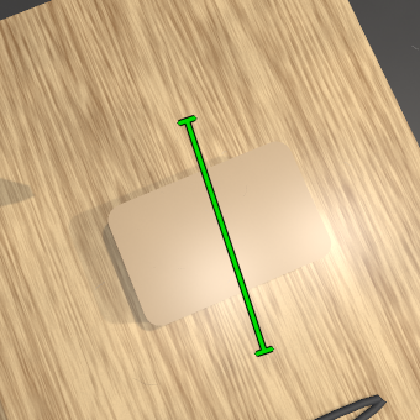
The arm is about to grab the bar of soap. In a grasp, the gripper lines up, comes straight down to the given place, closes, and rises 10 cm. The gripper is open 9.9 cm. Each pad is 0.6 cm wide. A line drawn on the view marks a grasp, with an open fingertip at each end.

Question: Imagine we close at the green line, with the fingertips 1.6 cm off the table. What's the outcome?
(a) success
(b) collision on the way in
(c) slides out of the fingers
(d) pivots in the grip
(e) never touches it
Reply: a
